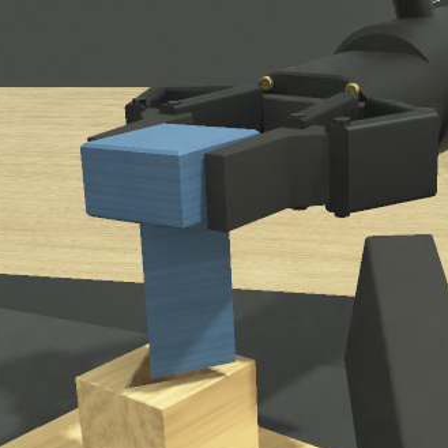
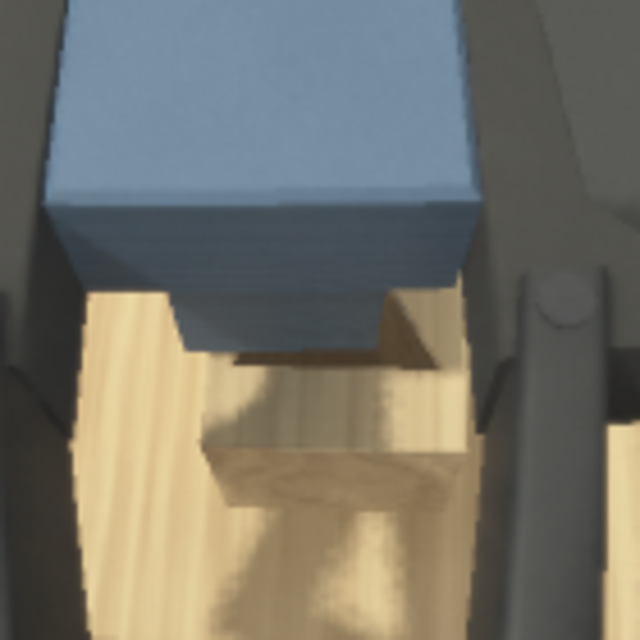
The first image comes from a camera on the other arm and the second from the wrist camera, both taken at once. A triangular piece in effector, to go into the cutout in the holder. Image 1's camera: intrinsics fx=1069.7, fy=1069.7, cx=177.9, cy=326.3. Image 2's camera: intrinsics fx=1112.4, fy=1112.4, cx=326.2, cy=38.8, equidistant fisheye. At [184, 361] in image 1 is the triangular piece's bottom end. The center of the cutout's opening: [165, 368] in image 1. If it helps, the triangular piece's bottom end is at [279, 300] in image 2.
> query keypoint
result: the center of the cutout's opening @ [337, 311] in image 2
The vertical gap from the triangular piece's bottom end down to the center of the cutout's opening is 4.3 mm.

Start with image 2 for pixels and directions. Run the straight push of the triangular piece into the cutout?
No. Turn the triangular piece 3° clockwise, as seen from its back end. Move the triangular piece 8.4 mm right and 0.8 mm closer to the camera. Then guide it straight in.
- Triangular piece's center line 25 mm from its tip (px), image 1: [179, 285]
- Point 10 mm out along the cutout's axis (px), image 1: [163, 339]
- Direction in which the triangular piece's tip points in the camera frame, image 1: [0.06, 0.94, 0.33]
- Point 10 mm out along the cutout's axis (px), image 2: [336, 284]
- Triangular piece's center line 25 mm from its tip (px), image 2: [275, 228]
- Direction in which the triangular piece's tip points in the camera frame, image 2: [-0.02, 0.57, 0.82]
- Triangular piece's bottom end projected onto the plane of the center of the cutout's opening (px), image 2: [281, 311]
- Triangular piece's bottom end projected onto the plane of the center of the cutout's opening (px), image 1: [185, 374]
